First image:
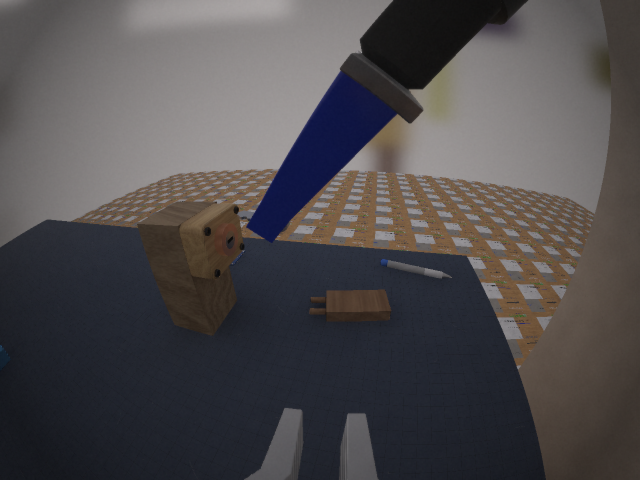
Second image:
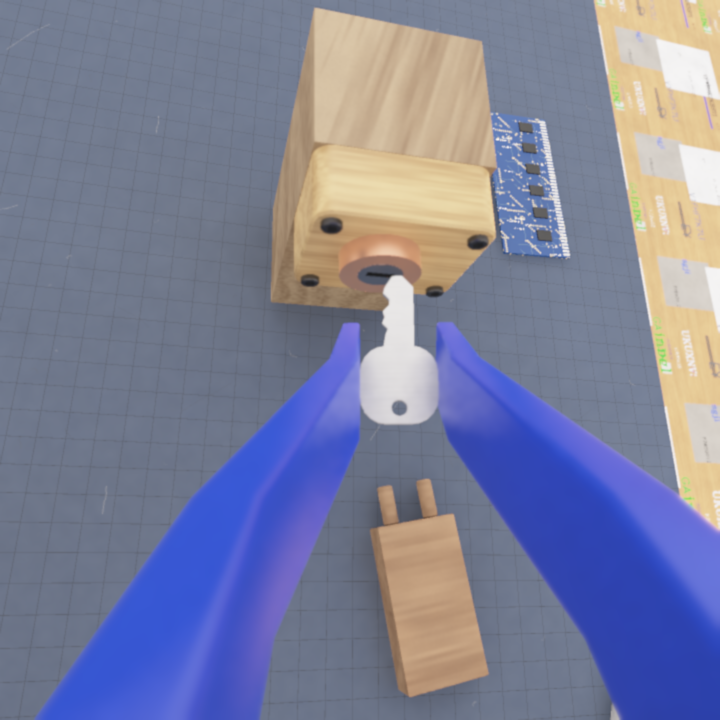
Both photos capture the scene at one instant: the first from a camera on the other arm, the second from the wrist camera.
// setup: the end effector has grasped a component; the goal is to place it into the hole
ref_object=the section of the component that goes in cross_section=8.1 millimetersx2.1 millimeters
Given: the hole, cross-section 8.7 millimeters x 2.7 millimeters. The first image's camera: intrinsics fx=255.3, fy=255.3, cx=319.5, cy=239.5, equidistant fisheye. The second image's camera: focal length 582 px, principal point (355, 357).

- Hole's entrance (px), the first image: (230, 239)
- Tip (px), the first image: (238, 214)
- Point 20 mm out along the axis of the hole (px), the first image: (253, 241)
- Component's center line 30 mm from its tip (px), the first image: (277, 221)
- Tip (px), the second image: (396, 277)
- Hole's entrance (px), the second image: (380, 275)
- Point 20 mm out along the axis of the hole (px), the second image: (382, 336)
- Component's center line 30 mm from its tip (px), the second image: (398, 391)
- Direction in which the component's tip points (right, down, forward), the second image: [0.00, -0.98, 0.18]
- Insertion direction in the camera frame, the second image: [-0.02, -0.95, 0.32]
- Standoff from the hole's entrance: 12.0 mm
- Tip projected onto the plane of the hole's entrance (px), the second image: (394, 237)
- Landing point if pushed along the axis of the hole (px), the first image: (224, 213)
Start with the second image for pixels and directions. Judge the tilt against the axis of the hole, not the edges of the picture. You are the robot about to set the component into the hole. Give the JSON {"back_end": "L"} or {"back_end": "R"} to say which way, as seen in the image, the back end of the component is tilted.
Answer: {"back_end": "L"}
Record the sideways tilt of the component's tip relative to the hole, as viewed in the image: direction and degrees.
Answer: Right, 2°
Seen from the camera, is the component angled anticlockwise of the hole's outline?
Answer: Yes
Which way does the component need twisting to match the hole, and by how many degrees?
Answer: Clockwise, 15°
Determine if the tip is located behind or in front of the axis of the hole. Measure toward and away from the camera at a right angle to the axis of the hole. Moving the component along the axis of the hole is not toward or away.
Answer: In front
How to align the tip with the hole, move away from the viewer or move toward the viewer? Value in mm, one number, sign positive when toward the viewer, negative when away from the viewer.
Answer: -21.9
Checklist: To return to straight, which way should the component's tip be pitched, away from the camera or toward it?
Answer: The tip should be pitched 8° away from the camera.
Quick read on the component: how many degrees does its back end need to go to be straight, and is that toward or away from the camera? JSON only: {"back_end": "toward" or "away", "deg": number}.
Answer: {"back_end": "toward", "deg": 8}
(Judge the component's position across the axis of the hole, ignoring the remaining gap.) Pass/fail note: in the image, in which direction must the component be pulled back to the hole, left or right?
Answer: Left
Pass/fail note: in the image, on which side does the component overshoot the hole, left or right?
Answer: Right
